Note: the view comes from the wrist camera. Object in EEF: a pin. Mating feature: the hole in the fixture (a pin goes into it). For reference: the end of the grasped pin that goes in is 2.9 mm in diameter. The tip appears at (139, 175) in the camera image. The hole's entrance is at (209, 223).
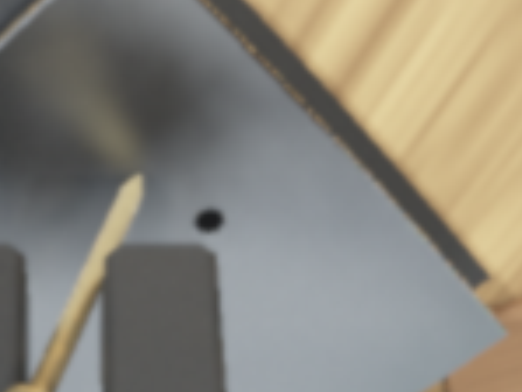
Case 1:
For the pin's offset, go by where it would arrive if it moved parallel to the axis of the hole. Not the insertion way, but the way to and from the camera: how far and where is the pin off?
9.6 mm too close to the camera
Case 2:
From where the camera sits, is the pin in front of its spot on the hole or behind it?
in front
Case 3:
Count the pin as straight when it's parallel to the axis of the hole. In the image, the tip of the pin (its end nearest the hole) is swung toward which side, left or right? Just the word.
right
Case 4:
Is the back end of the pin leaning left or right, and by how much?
Left, 17°
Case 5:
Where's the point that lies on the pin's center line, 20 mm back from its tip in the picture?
(97, 267)
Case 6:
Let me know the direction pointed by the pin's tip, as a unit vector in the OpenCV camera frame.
[0.29, -0.55, 0.78]
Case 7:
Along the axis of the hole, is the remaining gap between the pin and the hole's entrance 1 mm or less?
Yes
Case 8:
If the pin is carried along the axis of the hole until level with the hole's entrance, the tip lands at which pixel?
(139, 174)
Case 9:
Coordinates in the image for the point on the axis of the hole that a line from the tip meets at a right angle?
(209, 223)
